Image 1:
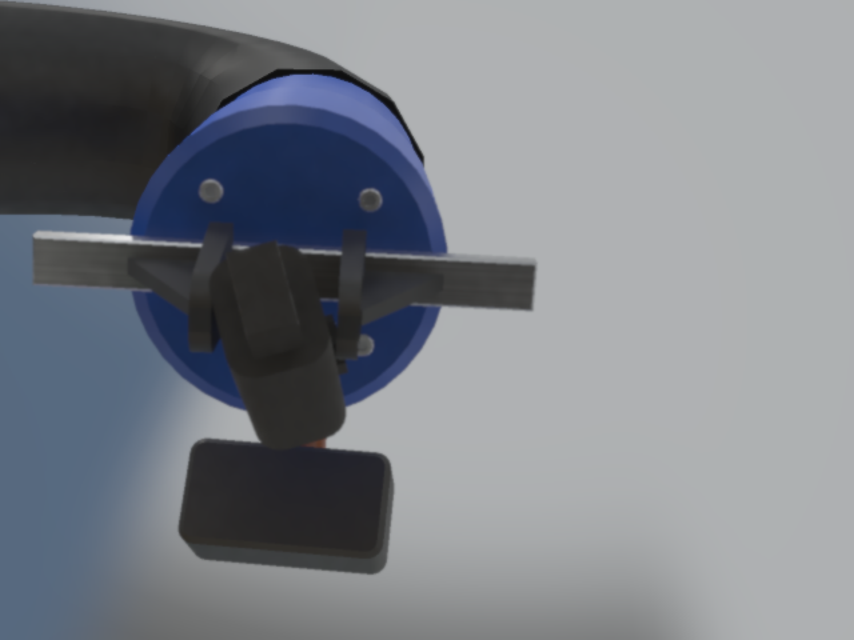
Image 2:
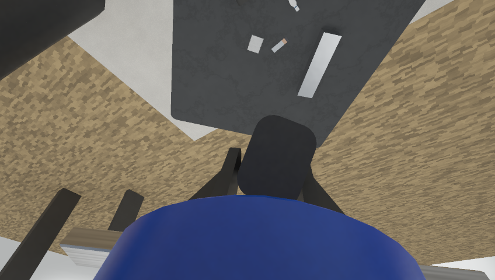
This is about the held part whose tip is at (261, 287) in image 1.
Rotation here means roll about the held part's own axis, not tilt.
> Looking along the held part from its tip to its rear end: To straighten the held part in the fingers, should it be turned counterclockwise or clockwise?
Clockwise
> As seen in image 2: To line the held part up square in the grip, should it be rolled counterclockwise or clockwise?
Counterclockwise
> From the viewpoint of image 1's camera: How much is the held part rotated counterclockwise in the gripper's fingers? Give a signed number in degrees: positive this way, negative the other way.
17
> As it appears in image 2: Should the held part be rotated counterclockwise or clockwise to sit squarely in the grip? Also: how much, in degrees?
Counterclockwise, 17°
